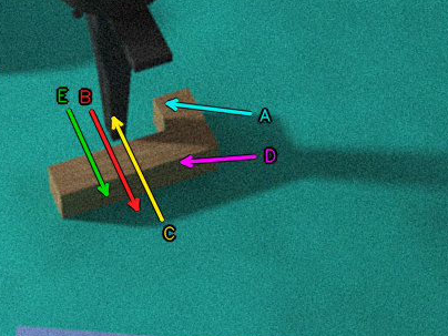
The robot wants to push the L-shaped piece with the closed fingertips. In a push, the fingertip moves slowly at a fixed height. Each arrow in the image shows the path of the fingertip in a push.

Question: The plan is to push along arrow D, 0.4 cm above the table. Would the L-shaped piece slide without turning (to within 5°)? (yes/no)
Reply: yes
